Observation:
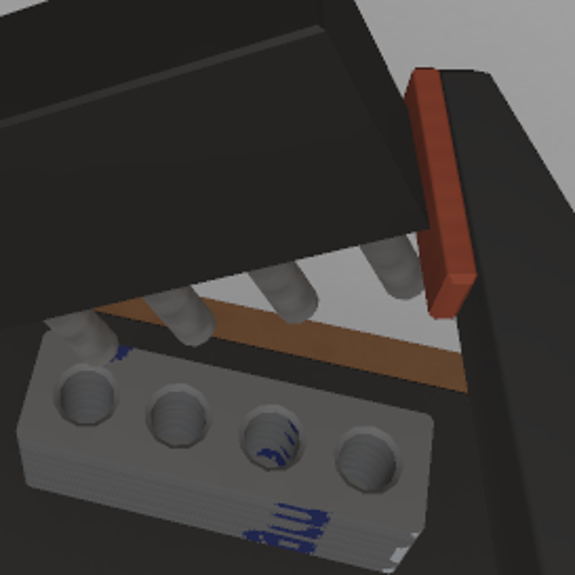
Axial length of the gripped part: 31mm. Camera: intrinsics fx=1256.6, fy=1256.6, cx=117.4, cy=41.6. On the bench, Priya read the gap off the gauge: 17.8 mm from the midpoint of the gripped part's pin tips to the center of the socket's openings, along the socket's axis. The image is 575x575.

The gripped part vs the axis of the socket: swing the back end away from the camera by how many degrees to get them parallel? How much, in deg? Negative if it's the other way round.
0
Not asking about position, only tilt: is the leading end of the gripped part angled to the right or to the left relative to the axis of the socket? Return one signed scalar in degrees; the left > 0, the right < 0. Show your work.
Leading end at (246, 315)
30 mm back along its center line: (53, 67)
If it were straight, that would be at (291, 83)
The difference has a component of 241.9 px to the left
At about 17.78 px/mm, that's 241.9 / 17.78 = 13.6 mm
Its back end leans asin(13.6 / 30) = 27° that way, so its leading end points to the right
Answer: -27
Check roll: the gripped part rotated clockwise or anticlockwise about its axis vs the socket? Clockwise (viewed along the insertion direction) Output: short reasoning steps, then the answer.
Across its leading end, its midline runs from (84, 351) to (425, 275)
Matched to the socket, that would run from (90, 315) to (426, 315)
So it's rolled about 13° anticlockwise
Answer: Anticlockwise
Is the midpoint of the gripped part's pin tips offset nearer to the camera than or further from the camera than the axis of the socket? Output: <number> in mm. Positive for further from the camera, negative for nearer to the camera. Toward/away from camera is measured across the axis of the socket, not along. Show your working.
Leading end at (246, 315), socket at (225, 426)
Gap along the axis ≈ 17.8 mm
Pushed straight in, it lands at (229, 403)
Its miss has a component of 22.9 px further from the camera
Scale that way ≈ 11.51 px/mm
Offset = 22.9 / 11.51 = 2.0 mm
Answer: 2.0
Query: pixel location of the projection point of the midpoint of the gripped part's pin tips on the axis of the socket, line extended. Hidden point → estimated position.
(242, 340)
